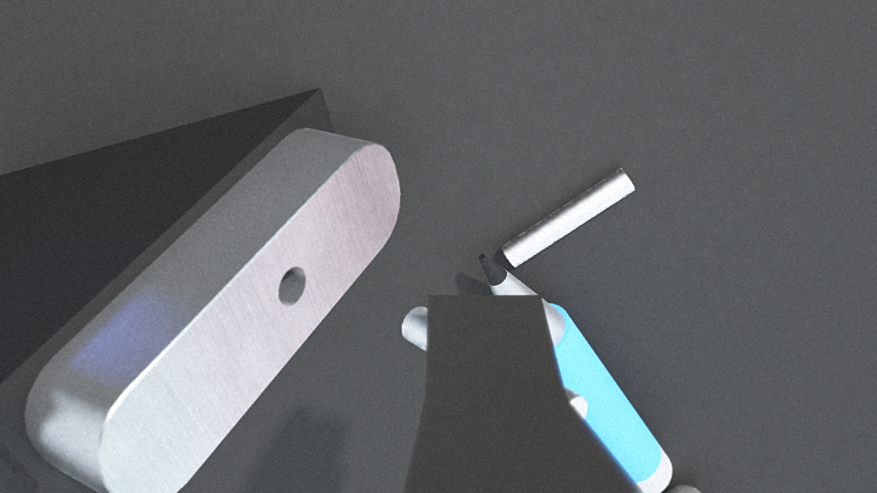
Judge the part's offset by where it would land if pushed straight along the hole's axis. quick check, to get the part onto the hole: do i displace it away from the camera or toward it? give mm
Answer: toward the camera, 5 mm
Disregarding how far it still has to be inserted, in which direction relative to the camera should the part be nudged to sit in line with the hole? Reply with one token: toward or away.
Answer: toward
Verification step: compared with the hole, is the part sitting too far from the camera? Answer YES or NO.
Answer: YES
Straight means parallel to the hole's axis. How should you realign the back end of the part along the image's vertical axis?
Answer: Tilt it up
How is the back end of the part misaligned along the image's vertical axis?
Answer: Tilted down
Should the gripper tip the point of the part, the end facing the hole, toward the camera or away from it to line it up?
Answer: Toward the camera
